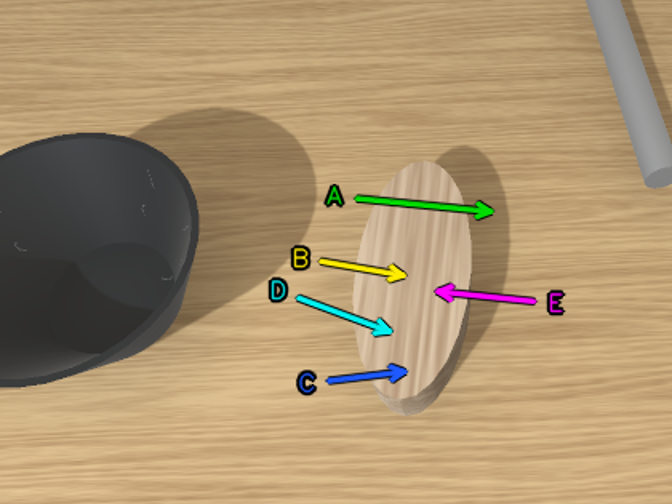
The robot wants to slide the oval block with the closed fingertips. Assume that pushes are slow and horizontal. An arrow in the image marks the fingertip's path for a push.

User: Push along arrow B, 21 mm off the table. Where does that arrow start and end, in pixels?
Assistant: From [321, 261] to [403, 275]

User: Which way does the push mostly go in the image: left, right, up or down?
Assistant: right

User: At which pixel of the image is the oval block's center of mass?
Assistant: [415, 282]

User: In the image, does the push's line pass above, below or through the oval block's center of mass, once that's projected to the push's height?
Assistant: Through it

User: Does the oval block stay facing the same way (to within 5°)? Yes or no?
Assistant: Yes
